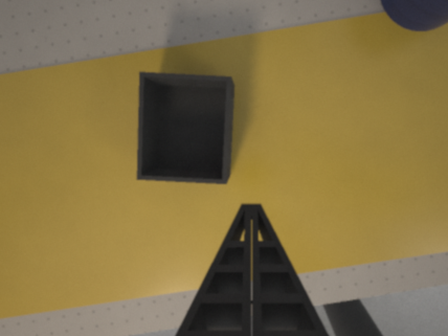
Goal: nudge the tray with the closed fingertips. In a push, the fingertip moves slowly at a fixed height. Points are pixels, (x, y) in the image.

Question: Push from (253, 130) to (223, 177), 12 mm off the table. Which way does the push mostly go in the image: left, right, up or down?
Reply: down

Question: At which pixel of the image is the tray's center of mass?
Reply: (190, 128)

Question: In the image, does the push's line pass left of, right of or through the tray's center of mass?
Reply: Right of it

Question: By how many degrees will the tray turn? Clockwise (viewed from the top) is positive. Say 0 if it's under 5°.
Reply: 15
